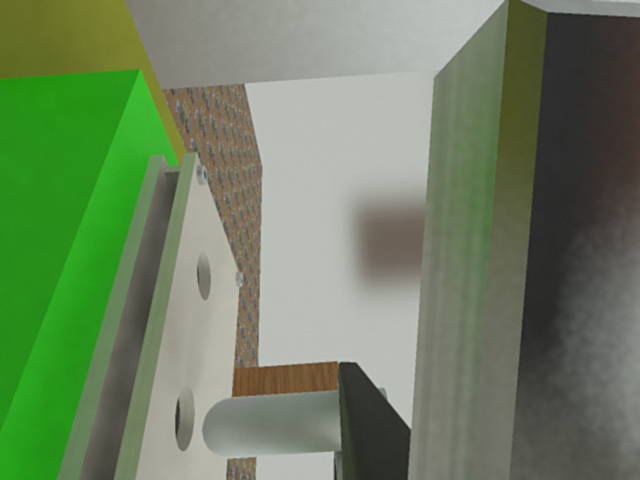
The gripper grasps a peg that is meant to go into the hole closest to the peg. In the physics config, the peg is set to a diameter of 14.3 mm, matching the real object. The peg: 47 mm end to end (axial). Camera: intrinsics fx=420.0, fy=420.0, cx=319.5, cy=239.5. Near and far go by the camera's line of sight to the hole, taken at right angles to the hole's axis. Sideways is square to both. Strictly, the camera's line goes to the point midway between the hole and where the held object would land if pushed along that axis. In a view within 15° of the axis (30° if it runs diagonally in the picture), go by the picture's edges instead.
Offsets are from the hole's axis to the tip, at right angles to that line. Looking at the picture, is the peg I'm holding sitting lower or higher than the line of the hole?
lower
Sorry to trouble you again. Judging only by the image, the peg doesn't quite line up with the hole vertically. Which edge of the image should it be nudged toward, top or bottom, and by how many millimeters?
Top, 3.1 mm
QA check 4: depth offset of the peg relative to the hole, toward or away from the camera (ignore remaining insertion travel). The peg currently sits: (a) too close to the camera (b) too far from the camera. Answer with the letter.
a
